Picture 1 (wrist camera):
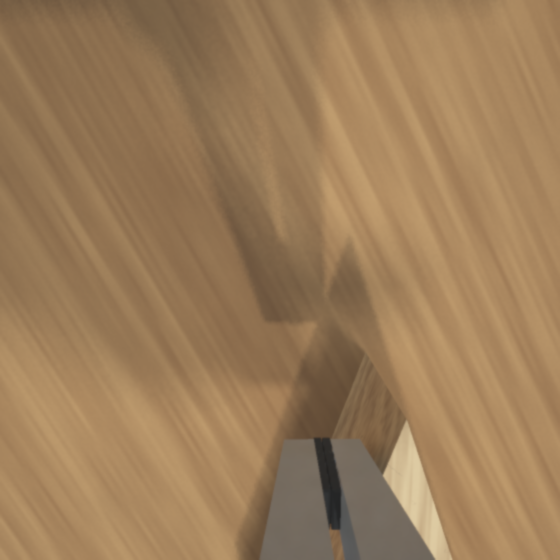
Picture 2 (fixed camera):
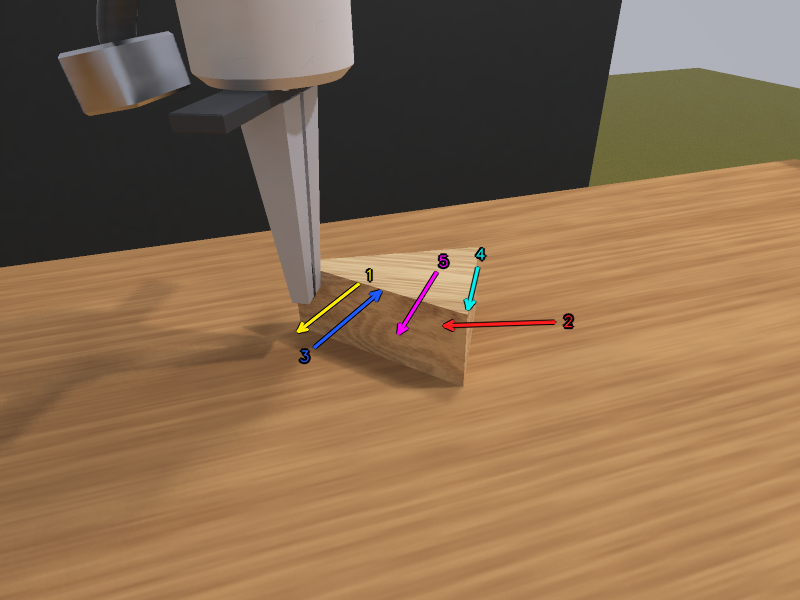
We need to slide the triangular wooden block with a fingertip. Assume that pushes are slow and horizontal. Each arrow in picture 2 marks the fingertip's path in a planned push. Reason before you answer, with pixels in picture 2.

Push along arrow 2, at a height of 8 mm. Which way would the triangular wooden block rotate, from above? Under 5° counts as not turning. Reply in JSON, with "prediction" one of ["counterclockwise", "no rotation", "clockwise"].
Center of mass: (410, 306)
Path: (554, 322) to (444, 325)
Looking along the push, its line passes 1 mm right of the center of mass.
That leaves almost no lever to turn it.
Answer: {"prediction": "no rotation"}
